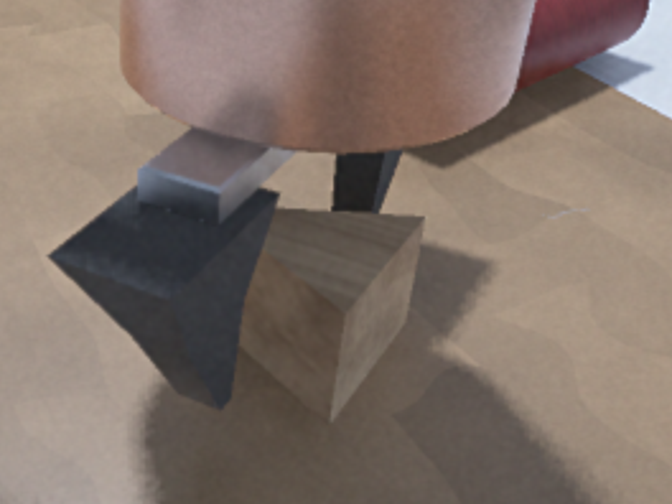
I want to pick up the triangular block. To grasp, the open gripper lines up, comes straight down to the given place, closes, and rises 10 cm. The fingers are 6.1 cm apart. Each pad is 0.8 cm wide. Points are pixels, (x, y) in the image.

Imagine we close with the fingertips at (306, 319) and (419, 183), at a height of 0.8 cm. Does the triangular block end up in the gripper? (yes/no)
no
